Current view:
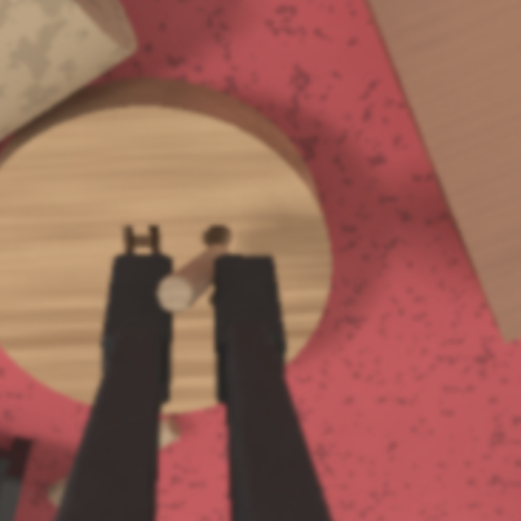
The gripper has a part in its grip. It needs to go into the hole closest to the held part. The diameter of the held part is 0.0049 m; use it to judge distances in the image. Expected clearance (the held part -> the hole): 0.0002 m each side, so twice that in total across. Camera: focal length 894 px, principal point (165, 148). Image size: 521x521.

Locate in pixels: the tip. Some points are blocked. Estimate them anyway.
(218, 258)

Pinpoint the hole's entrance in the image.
(218, 238)

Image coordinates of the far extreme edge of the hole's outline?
(218, 251)

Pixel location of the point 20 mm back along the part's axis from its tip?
(196, 277)

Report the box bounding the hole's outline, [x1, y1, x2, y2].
[203, 225, 233, 251]

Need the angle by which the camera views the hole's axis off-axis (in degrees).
32°

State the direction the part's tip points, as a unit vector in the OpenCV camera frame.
[0.22, -0.02, 0.97]

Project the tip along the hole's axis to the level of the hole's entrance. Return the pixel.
(217, 238)

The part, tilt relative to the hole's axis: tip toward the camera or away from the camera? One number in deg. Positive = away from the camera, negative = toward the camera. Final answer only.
25

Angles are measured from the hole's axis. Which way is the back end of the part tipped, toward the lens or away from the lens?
Toward the lens

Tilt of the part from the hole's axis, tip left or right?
right

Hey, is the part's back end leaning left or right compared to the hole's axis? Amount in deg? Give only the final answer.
left, 10°
